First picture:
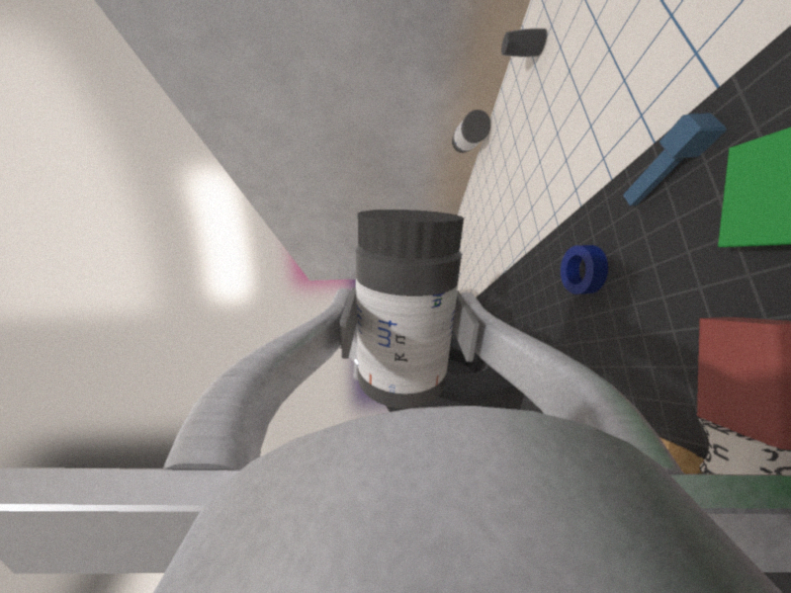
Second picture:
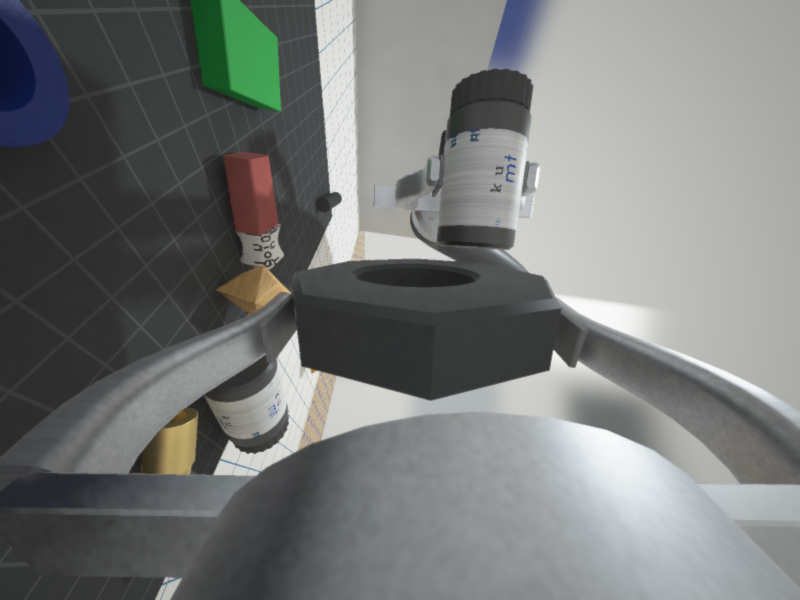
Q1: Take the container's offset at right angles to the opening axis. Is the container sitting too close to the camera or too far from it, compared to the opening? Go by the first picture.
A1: Too close
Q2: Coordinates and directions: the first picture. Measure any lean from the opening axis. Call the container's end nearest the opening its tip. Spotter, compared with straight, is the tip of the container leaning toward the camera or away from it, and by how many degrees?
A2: Away from the camera, 6°
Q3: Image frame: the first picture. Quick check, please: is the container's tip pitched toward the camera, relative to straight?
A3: No
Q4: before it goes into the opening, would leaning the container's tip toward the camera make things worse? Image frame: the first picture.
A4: no
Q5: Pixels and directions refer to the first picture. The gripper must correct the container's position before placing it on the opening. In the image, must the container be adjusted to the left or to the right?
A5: To the right
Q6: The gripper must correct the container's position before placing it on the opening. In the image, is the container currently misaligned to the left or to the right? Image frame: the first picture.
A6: To the left
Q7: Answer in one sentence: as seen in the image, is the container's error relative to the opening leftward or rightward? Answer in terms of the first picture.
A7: Its error is leftward.
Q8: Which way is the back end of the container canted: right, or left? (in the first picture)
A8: It's canted left.
